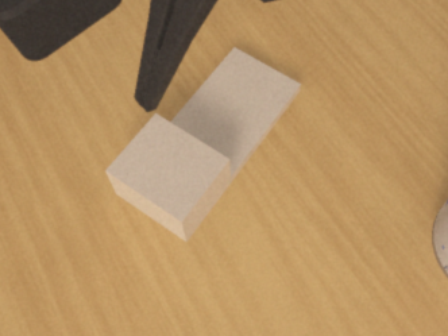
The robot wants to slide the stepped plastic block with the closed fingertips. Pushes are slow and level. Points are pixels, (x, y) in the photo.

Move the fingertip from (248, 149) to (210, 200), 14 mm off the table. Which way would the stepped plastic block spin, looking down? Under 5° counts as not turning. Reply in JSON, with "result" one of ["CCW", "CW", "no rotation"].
{"result": "CW"}
